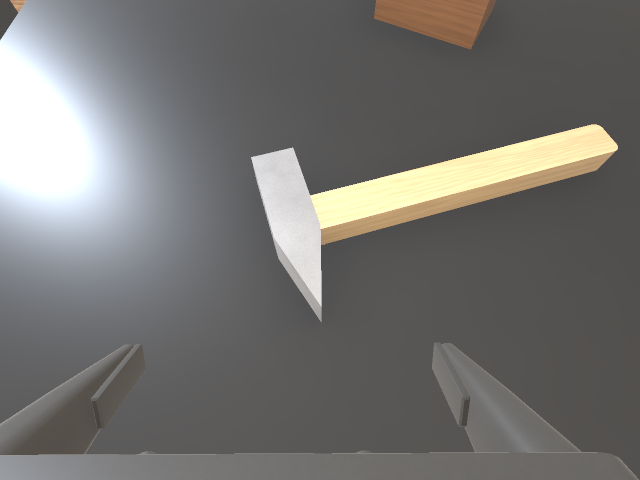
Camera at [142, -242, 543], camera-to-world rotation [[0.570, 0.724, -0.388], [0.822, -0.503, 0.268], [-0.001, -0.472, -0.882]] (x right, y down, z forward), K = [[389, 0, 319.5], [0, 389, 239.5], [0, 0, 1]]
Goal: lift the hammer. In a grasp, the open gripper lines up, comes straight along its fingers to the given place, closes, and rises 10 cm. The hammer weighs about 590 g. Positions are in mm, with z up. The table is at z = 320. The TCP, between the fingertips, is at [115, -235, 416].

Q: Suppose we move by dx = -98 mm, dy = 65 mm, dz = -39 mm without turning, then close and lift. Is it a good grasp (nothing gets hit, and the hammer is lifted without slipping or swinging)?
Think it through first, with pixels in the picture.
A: Open fingertips: [213, 153] and [380, 152]
Their height above the table: 57 mm
Way in: clear.
Between the pads: nothing. They close 36 mm to the side of it.
Answer: No
